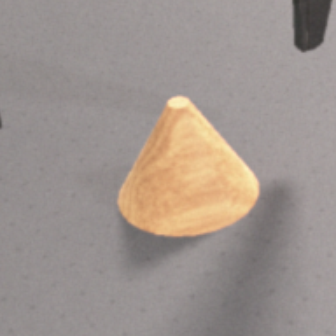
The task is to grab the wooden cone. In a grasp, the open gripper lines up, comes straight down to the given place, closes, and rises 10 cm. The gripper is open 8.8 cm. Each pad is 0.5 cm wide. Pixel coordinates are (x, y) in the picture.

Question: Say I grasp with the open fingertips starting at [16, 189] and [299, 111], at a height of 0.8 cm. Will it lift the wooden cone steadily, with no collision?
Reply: No.
